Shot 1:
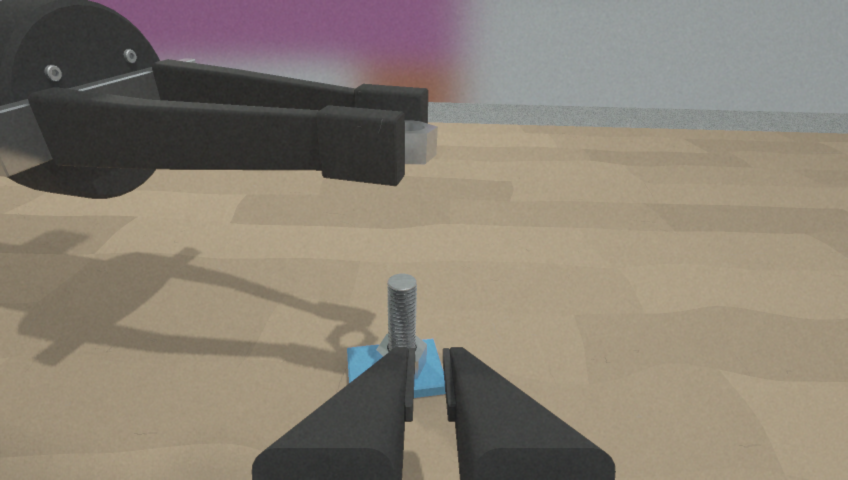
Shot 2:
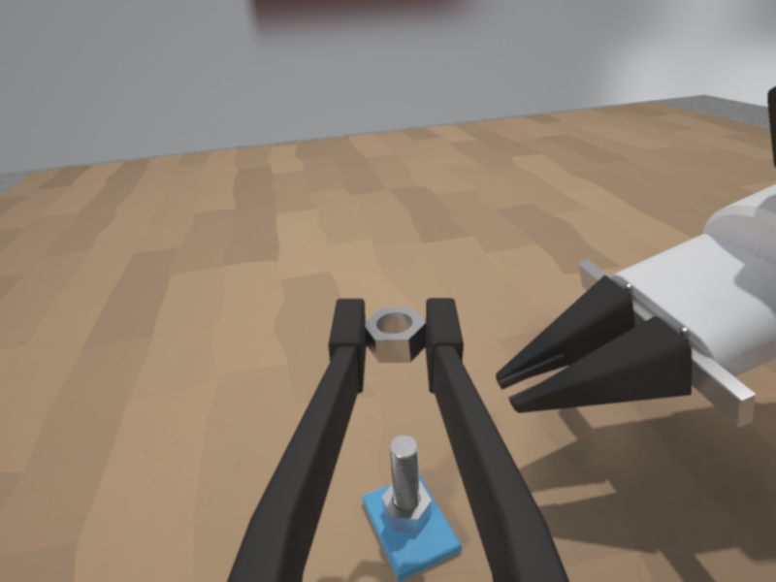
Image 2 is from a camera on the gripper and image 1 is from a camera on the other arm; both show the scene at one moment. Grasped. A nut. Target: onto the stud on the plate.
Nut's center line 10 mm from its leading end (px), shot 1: (405, 127)
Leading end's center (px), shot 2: (397, 346)
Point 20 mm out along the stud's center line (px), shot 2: (401, 410)
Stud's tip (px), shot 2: (403, 445)
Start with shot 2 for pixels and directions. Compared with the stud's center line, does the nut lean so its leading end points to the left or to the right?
Right
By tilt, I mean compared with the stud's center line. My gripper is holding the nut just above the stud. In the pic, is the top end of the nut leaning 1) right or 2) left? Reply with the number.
2
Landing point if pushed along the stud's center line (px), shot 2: (402, 444)
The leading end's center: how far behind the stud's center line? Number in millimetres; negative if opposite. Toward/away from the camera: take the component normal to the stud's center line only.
0.6
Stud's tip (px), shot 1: (402, 281)
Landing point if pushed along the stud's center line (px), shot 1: (403, 280)
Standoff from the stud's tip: 51.2 mm
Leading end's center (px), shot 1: (404, 156)
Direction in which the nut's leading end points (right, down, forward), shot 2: [0.11, 0.86, 0.50]
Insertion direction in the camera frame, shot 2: [0.06, 0.86, 0.50]
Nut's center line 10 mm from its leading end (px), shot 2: (394, 323)
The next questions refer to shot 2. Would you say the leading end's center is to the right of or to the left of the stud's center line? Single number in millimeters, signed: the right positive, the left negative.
-0.6
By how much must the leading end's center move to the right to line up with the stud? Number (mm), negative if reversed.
0.6
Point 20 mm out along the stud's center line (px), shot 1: (402, 236)
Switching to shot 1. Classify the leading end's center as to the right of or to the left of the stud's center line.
Right
